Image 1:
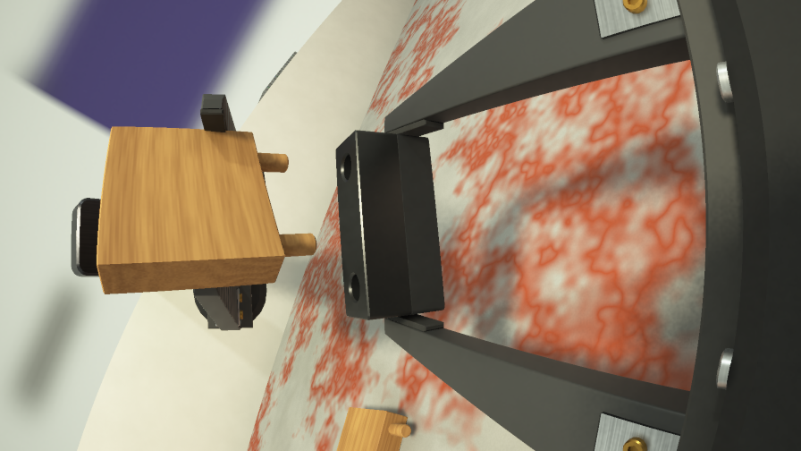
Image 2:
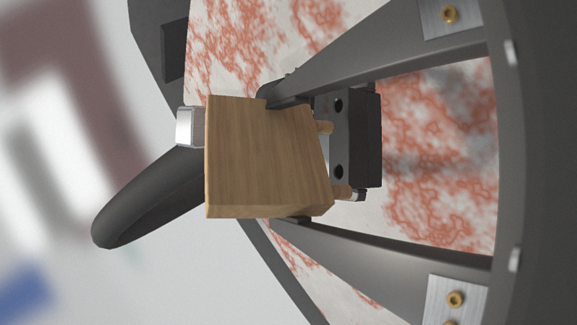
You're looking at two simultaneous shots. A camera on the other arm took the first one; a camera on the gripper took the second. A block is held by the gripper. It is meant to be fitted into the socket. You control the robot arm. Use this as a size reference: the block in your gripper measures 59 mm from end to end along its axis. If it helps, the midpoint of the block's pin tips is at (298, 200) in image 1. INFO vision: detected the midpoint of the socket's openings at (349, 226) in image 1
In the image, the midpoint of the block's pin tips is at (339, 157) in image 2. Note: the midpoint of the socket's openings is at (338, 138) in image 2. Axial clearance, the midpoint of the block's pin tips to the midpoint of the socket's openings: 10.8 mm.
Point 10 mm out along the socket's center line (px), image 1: (315, 226)
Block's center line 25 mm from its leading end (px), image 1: (219, 200)
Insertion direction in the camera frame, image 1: [0.88, -0.01, 0.47]
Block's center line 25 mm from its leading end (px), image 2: (288, 155)
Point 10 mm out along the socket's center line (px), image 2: (322, 137)
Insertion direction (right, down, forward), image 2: [0.89, 0.01, 0.46]
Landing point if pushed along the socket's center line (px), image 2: (357, 158)
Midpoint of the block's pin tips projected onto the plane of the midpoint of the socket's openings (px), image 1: (330, 200)
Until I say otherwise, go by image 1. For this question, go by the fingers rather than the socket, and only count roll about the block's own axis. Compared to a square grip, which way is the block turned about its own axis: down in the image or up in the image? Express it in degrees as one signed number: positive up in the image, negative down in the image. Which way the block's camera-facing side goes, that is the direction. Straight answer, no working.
32
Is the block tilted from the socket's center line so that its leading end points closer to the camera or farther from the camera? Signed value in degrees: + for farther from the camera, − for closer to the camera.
8
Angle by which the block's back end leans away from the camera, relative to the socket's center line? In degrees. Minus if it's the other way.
-8
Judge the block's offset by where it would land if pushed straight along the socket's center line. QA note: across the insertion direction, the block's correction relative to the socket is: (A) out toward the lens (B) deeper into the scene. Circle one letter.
A
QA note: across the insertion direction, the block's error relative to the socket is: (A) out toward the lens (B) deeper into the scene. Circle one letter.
B
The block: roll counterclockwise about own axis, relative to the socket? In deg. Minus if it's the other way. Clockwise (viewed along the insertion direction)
32
